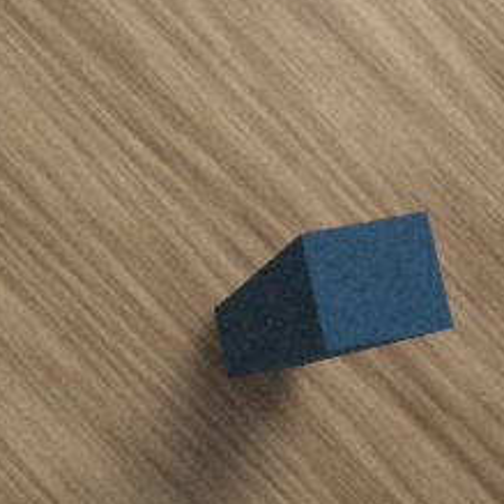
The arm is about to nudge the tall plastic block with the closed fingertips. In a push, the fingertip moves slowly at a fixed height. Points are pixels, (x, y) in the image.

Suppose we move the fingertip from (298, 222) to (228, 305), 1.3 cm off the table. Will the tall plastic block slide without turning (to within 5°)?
No.
